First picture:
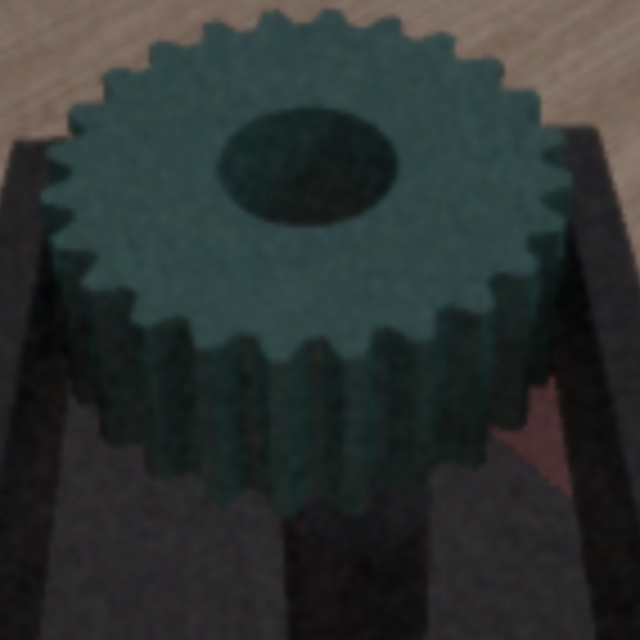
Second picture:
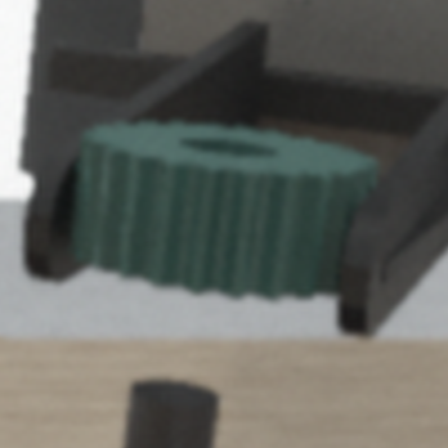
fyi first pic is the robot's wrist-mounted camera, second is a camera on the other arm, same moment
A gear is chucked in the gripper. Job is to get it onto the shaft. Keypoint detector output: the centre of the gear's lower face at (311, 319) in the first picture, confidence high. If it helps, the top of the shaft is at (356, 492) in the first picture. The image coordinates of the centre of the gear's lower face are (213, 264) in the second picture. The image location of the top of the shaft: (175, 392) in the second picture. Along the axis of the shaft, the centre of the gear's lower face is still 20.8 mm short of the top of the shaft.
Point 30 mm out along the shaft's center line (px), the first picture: (355, 253)
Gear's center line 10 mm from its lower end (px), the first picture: (309, 232)
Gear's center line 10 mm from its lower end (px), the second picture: (222, 197)
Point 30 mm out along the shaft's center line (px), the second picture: (199, 197)
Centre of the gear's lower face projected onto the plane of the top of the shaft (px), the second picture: (196, 399)
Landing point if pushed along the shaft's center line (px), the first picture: (315, 479)
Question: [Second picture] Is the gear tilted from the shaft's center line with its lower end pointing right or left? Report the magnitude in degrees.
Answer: 0.0°
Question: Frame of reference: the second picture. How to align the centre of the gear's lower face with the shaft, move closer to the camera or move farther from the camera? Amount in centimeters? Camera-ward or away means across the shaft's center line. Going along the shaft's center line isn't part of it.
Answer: 0.25 cm farther
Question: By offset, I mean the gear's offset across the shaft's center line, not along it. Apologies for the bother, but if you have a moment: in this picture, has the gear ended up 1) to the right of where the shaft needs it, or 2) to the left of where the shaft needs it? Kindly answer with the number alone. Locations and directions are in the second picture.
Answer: 1
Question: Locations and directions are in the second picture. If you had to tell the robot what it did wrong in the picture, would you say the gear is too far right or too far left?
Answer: I'd say it's too far right.
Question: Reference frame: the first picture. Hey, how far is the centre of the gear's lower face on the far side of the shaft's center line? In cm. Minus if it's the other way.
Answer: 0.16
